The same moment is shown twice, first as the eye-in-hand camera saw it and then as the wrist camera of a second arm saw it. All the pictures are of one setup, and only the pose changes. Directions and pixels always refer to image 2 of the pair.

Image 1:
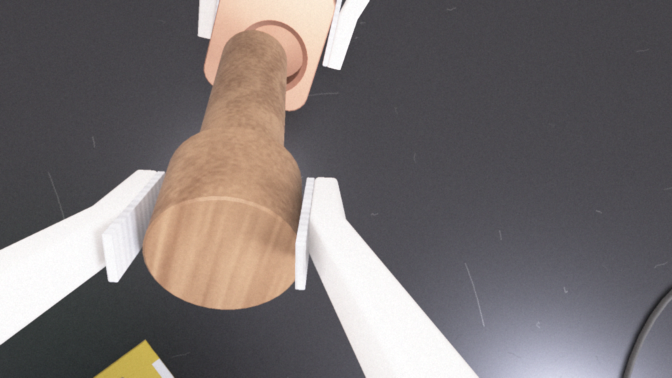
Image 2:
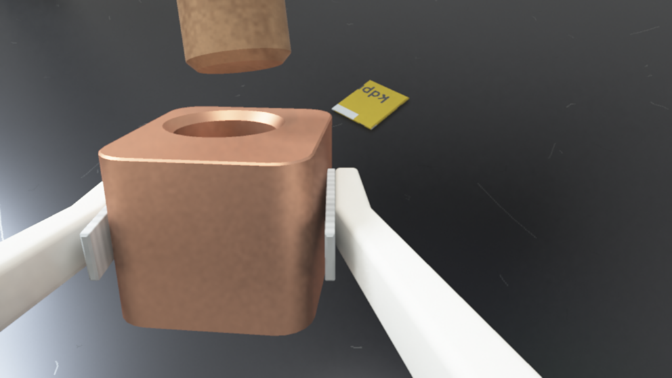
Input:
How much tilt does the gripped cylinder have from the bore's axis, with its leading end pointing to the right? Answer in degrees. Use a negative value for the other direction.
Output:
4.5

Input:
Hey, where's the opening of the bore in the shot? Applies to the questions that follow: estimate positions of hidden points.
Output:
[225, 122]

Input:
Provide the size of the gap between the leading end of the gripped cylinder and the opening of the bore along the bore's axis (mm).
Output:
12

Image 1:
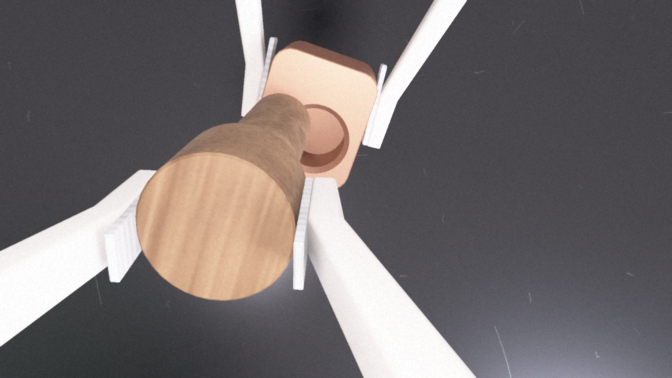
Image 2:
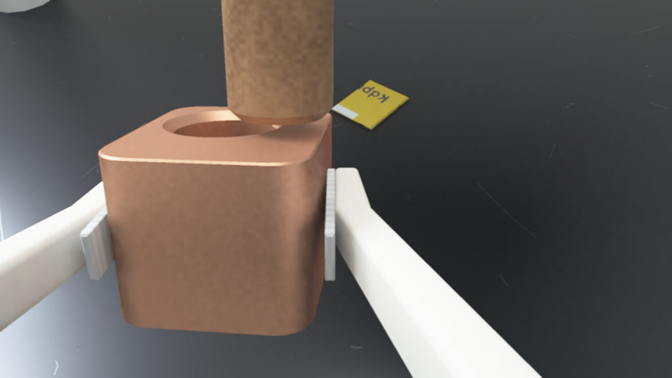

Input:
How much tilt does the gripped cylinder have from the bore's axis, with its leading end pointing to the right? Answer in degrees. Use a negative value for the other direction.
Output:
0.0

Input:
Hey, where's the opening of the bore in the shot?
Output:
[225, 122]

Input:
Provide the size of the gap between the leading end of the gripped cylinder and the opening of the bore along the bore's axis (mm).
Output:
2

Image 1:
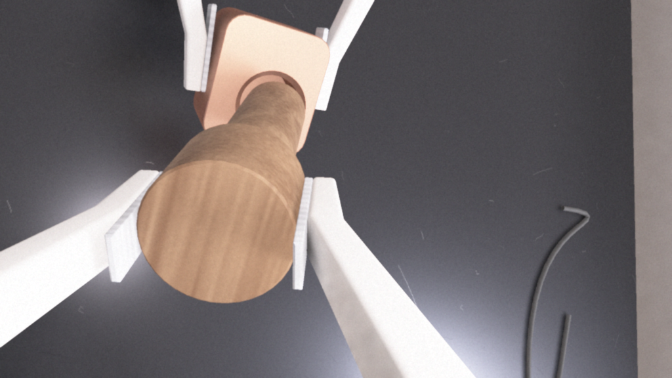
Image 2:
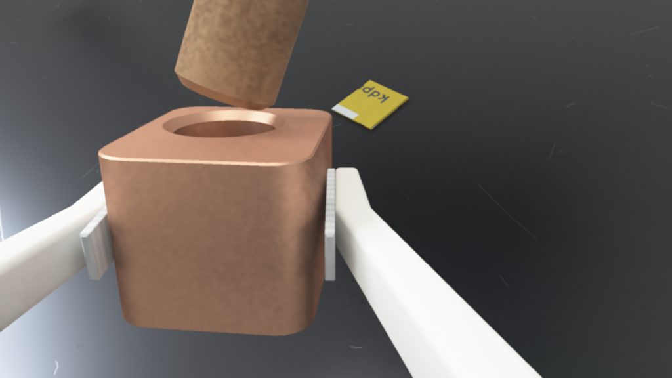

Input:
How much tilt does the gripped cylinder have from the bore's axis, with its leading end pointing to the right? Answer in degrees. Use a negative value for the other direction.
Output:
-20.3

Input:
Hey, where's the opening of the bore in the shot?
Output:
[225, 122]

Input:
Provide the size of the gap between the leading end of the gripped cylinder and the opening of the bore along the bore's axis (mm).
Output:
6
